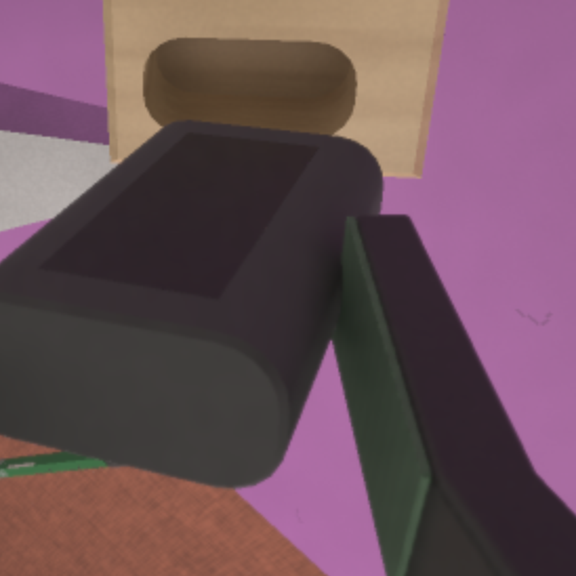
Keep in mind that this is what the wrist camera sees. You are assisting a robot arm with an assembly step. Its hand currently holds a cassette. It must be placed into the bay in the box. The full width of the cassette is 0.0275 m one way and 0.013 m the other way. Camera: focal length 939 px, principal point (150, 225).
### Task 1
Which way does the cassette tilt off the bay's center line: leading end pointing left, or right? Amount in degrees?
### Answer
right, 13°
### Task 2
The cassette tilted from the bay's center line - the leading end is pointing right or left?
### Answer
right
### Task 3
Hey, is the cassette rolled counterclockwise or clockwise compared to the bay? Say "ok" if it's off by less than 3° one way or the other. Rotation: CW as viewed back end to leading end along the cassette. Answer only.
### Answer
ok
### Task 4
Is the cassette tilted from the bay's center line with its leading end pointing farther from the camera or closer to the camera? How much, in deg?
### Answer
farther, 8°
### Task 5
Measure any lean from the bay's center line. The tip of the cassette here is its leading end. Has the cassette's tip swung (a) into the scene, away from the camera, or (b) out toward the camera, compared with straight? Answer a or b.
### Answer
a
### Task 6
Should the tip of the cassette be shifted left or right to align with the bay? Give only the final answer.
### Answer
left
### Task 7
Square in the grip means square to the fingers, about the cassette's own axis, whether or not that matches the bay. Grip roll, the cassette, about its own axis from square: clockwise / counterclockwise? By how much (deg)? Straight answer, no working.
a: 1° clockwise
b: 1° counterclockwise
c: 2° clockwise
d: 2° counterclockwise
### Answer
c
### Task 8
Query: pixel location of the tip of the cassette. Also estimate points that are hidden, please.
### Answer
(261, 180)
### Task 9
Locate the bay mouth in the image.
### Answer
(247, 89)
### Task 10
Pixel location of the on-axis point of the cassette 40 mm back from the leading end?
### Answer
(132, 350)
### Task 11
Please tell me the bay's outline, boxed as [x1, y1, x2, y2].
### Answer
[142, 37, 356, 139]
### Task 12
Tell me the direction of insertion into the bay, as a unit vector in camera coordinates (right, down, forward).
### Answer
[0.14, -0.54, 0.83]
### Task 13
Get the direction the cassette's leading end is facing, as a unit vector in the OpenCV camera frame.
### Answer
[0.35, -0.37, 0.86]
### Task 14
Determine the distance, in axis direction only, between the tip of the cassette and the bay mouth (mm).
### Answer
24.6 mm
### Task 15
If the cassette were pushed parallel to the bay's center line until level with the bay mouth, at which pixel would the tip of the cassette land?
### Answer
(268, 91)
